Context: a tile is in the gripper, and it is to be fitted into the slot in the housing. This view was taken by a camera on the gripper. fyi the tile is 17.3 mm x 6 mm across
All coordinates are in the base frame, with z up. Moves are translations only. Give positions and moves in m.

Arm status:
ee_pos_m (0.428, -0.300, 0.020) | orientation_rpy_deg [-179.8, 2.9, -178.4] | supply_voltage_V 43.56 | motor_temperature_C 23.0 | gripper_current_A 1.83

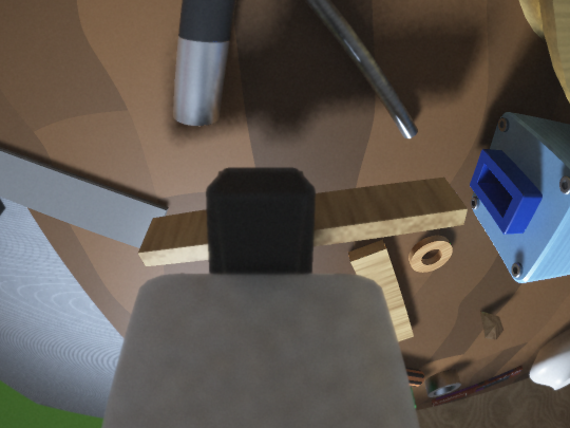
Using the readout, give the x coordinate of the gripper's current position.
0.428 m
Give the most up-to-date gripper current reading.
1.83 A
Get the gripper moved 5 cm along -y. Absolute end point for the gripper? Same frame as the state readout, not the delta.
(0.428, -0.350, 0.020)
